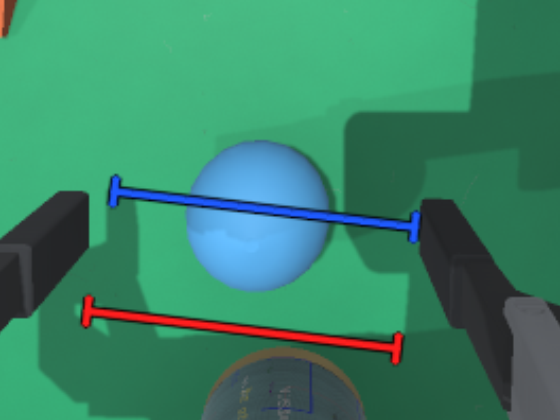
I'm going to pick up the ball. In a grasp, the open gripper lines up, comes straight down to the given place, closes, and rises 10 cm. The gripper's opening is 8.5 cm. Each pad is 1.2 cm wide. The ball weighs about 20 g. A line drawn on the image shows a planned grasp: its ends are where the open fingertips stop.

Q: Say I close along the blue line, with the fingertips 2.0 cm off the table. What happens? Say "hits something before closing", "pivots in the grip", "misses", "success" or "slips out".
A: success
